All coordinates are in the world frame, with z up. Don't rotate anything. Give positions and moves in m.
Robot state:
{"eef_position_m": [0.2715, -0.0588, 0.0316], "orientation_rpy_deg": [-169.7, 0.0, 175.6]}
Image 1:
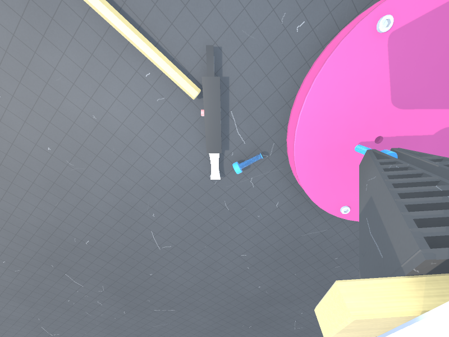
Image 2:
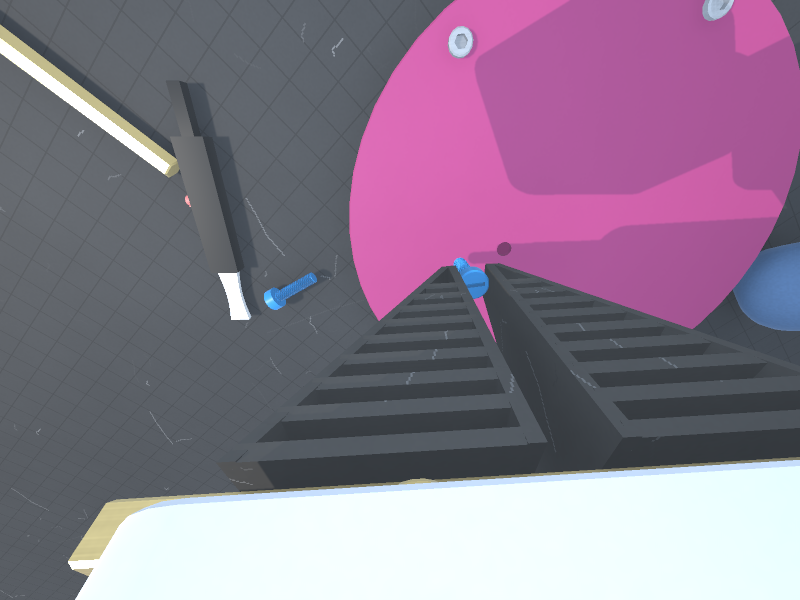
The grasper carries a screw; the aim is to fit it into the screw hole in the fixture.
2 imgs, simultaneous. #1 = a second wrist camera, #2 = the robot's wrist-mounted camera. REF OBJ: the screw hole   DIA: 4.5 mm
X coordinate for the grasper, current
0.2715
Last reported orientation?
[-169.7, 0.0, 175.6]
